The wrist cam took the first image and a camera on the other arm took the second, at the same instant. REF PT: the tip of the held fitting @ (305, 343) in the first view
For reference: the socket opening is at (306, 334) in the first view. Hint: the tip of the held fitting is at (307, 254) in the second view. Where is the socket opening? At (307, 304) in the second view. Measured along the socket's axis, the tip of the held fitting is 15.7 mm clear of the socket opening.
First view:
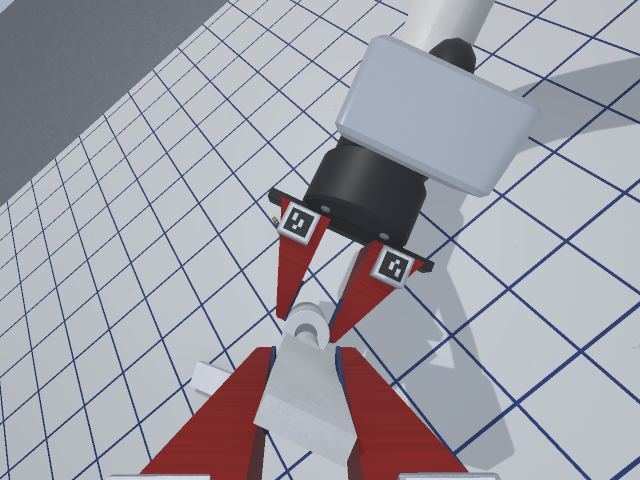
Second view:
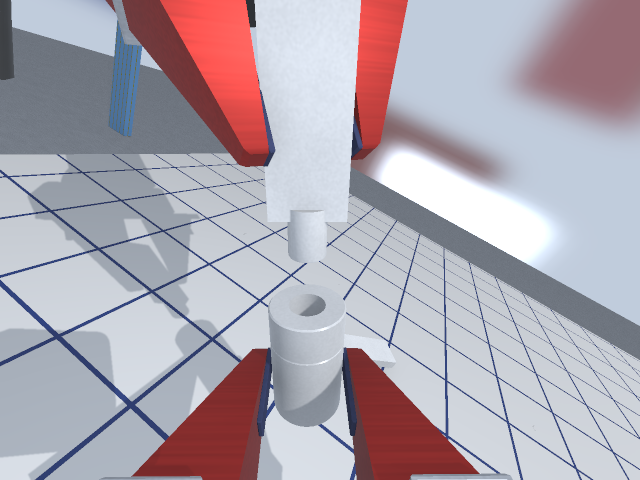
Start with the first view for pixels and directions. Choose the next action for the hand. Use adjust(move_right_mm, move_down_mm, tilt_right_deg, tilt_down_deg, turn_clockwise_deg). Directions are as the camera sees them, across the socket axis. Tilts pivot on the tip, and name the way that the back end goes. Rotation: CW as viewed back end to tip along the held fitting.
adjust(0.0, 0.0, 0, 0, 0)
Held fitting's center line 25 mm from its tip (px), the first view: (305, 363)
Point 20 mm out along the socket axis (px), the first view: (305, 346)
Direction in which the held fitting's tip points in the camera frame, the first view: [-0.02, 0.09, 1.00]
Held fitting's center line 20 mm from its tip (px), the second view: (307, 176)
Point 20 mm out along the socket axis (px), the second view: (307, 239)
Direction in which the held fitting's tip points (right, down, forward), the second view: [-0.01, 0.91, 0.41]
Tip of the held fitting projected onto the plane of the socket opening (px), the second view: (307, 304)
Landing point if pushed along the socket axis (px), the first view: (306, 334)
